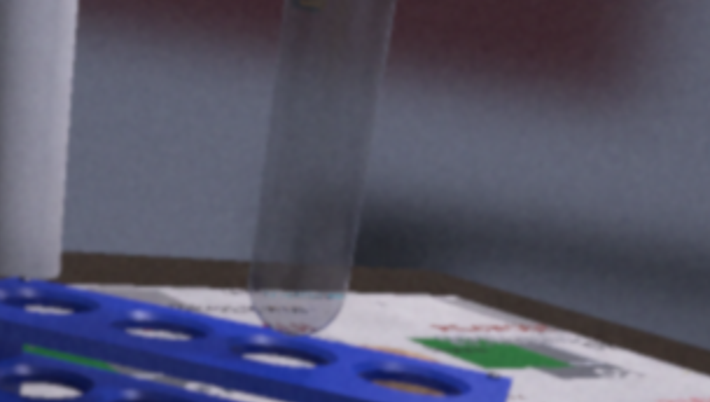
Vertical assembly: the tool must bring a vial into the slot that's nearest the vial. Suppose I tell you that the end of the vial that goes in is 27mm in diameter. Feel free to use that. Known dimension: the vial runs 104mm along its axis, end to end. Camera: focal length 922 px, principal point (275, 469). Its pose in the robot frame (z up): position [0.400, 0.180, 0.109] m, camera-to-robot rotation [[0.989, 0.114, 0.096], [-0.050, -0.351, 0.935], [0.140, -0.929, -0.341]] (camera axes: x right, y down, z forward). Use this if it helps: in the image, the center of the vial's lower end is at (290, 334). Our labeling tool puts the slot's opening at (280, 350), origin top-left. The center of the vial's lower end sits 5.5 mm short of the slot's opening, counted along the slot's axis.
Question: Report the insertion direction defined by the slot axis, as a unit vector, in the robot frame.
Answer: [0.00, 0.00, -1.00]

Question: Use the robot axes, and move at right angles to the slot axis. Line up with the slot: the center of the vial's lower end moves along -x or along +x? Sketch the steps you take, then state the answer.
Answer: Move right ≈ -2.2 mm, along [1.00, -0.09, 0.00]
Move farther from the camera ≈ 2.7 mm, along [0.09, 1.00, 0.00]
x: -2.2 × 1.0 + 2.7 × 0.09 = -2.0 mm
So: -x

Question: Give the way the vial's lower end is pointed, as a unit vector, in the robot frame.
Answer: [0.00, 0.00, -1.00]

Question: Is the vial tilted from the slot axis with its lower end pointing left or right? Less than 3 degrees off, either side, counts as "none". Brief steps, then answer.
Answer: Lower end at (290, 334)
50 mm back along its center line: (318, 146)
If it were straight, that would be at (318, 146)
The difference has a component of 0.0 px left
At about 3.84 px/mm, that's 0.0 / 3.84 = 0.0 mm
Its upper end leans asin(0.0 / 50) = 0° that way
So: none
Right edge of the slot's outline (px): (331, 357)
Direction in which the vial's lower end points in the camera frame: [-0.14, 0.93, 0.34]
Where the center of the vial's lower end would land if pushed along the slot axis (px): (287, 353)
